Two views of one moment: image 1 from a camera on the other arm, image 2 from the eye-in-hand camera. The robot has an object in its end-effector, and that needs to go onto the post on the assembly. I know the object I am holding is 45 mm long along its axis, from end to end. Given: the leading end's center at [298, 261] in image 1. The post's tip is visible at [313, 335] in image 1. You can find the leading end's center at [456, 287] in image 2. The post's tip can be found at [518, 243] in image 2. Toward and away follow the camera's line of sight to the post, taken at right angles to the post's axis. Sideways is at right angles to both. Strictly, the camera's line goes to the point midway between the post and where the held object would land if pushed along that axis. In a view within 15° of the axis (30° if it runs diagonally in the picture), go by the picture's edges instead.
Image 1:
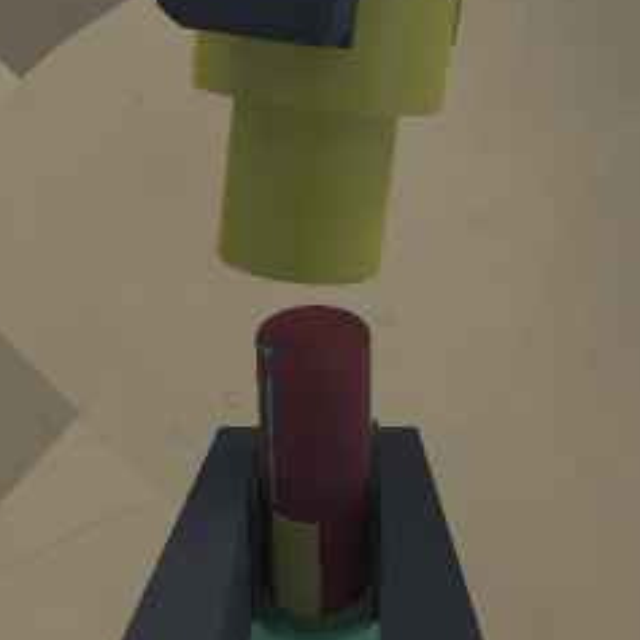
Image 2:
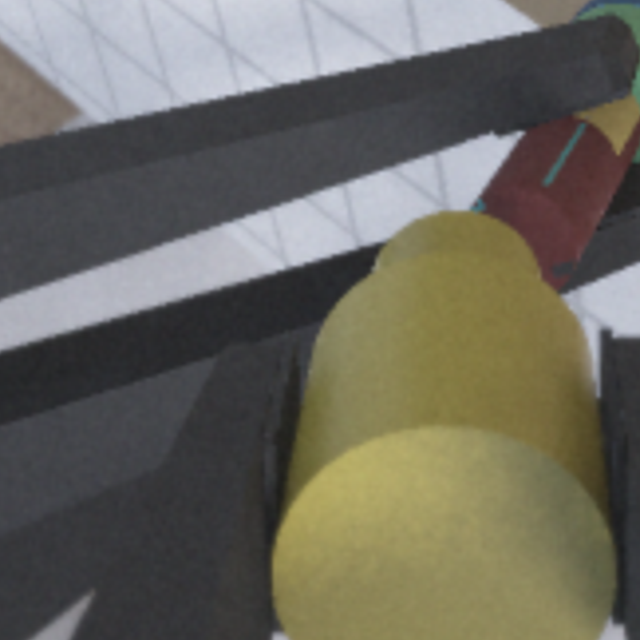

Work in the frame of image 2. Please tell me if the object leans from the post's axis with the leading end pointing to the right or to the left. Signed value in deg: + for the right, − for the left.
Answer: -15

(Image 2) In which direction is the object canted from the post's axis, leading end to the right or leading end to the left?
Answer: left
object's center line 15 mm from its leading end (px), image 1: [314, 122]
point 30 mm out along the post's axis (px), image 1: [308, 85]
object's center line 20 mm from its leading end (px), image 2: [452, 395]
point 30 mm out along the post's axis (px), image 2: [429, 387]
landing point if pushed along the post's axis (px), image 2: [488, 239]
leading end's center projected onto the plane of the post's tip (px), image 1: [300, 351]

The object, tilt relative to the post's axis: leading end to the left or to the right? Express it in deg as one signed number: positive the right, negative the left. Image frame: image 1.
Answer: -7

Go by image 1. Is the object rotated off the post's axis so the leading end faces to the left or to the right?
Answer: left

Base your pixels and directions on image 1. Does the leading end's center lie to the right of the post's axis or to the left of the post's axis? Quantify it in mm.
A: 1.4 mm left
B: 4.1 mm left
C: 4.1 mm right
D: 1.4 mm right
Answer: A

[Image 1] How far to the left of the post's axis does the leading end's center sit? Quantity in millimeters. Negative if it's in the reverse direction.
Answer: 1.4
